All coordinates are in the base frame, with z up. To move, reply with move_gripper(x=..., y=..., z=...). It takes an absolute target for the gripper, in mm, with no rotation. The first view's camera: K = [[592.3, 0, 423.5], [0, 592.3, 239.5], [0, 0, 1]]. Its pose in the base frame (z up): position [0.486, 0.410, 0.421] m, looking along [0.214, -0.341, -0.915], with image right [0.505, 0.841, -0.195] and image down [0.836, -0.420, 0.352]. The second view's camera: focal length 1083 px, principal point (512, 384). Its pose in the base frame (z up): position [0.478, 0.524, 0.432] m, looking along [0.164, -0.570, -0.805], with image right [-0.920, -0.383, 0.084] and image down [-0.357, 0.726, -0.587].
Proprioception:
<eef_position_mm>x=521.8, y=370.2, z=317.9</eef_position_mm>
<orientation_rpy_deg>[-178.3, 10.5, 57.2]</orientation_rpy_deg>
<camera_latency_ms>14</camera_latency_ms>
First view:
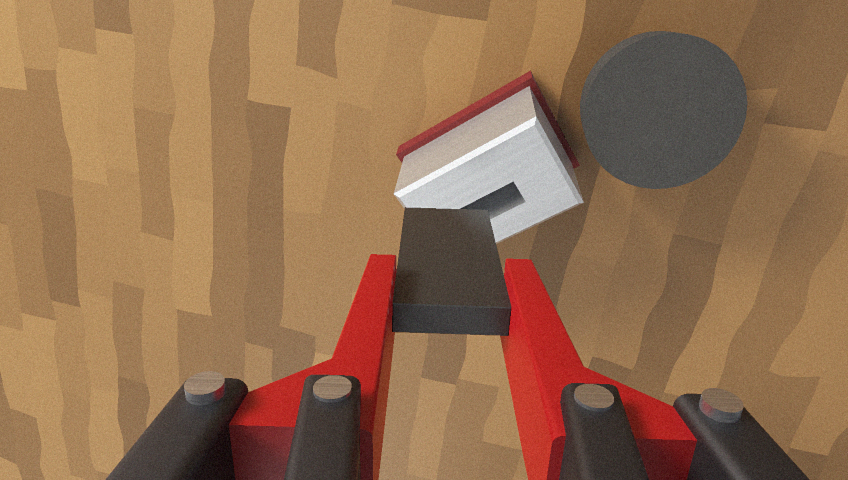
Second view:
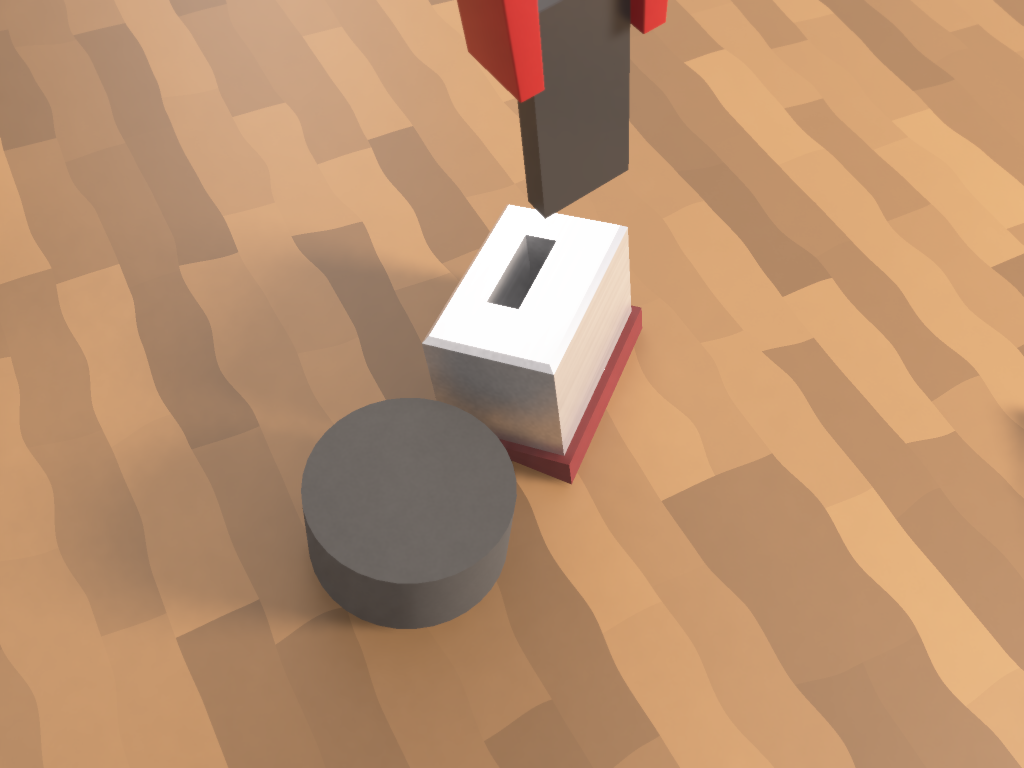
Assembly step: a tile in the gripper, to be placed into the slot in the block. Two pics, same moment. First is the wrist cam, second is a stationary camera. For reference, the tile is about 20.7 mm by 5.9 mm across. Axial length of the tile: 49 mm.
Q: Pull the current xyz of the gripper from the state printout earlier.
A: x=521.8, y=370.2, z=317.9
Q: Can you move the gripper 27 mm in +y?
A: move_gripper(x=521.8, y=397.2, z=317.9)
